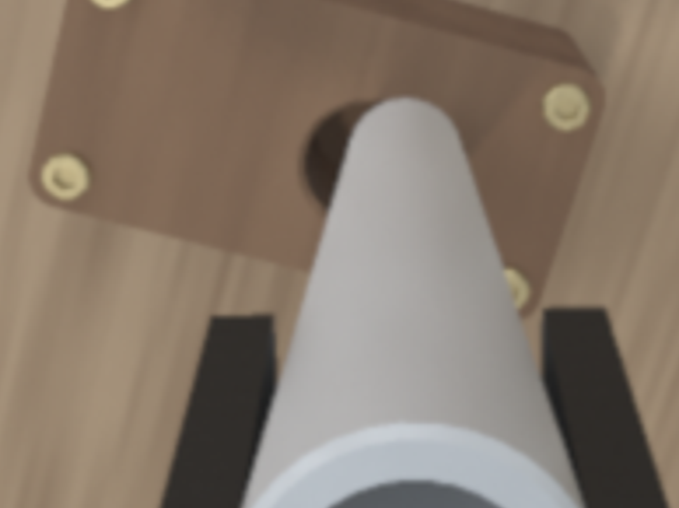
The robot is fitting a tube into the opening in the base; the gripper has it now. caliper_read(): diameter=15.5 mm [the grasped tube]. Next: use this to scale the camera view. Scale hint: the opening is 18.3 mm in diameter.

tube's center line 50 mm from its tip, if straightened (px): (409, 339)

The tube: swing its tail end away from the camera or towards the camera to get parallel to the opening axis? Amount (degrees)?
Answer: away, 10°
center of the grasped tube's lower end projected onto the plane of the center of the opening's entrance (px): (405, 150)
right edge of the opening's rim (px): (434, 169)
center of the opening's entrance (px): (369, 167)
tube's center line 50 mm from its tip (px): (407, 245)

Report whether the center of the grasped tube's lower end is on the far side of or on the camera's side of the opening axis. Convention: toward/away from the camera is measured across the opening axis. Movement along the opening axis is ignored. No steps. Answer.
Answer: camera's side

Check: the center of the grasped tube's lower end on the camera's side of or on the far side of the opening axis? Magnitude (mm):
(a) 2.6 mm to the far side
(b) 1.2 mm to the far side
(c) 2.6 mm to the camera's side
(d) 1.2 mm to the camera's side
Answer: c
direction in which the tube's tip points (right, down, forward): [0.00, -0.03, 1.00]
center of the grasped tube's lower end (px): (405, 154)
